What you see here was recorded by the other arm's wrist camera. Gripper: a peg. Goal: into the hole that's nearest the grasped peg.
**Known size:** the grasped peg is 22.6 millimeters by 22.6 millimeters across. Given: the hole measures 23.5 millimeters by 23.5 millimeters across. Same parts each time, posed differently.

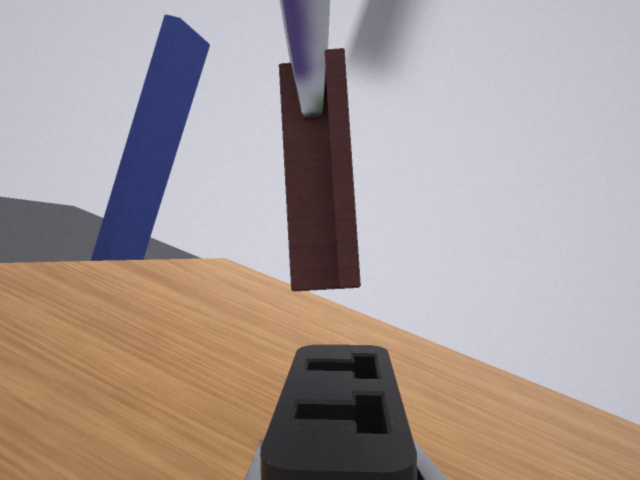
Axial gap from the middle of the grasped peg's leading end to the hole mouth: 26.0 mm

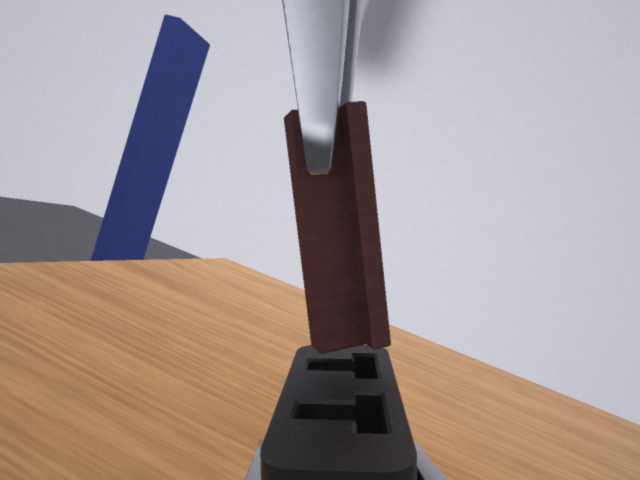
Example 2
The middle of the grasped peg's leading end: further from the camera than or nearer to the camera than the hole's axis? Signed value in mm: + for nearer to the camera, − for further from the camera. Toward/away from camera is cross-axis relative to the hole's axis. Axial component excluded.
-1.0
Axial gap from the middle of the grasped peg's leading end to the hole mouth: 6.8 mm

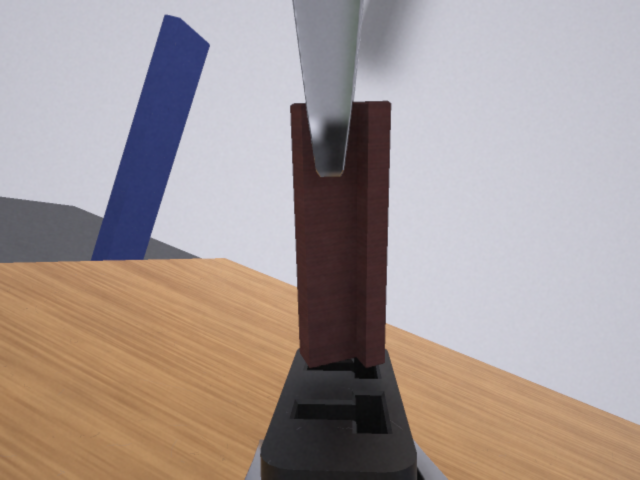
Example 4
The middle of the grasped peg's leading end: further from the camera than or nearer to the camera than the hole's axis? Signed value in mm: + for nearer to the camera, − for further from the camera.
6.4
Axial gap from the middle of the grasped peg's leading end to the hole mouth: 5.6 mm

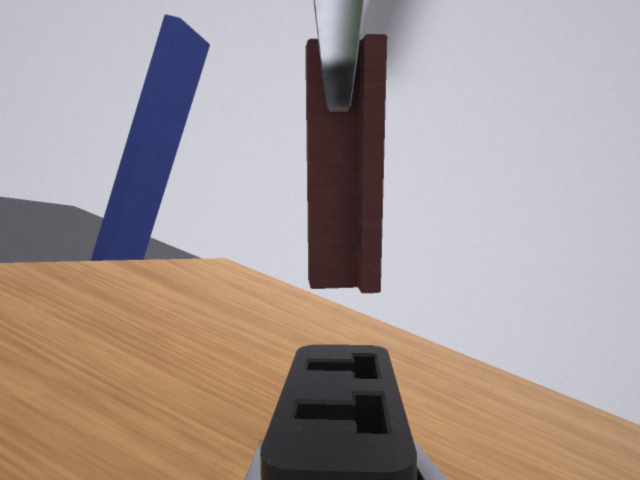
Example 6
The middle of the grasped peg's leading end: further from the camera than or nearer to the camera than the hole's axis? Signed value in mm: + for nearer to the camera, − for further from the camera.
-5.3
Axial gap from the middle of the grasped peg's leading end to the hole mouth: 26.8 mm

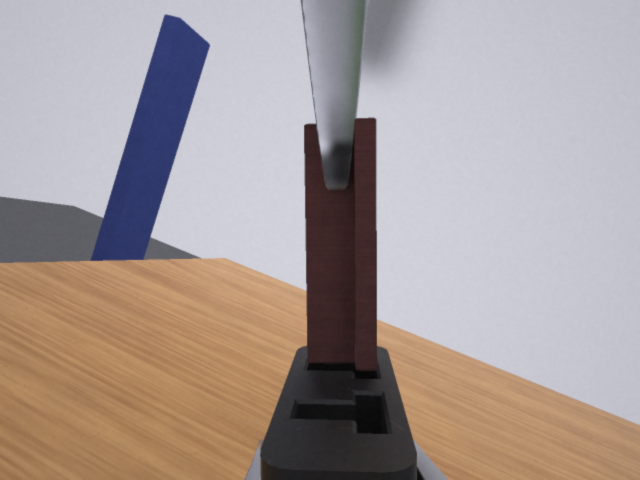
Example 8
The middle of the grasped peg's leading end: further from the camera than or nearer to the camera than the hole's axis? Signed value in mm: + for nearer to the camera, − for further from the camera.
0.0
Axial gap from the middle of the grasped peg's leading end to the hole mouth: 1.8 mm

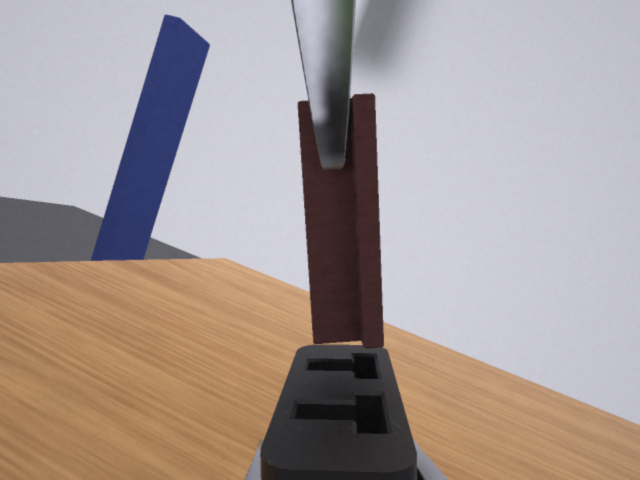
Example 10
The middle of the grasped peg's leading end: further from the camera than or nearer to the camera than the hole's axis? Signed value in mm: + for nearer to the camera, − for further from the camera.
-2.2
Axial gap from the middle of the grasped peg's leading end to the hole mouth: 8.8 mm

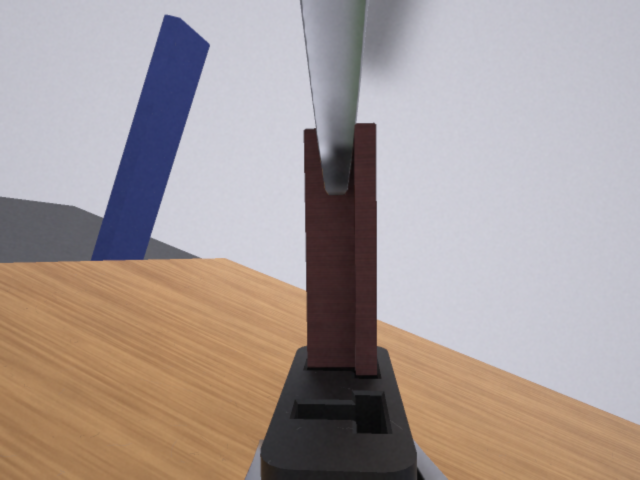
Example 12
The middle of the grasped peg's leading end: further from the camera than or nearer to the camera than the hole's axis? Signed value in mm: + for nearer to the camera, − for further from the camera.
0.1
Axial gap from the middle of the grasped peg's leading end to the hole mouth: 0.3 mm

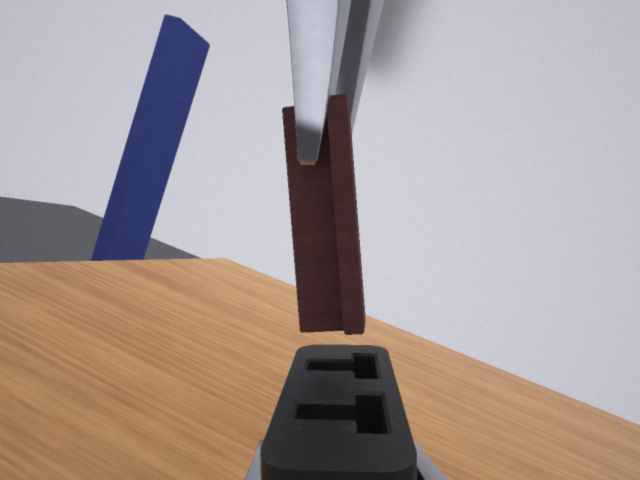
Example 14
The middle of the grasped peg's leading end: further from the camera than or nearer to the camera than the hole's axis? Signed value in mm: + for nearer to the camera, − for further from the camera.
-6.7
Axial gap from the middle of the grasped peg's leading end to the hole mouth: 10.7 mm
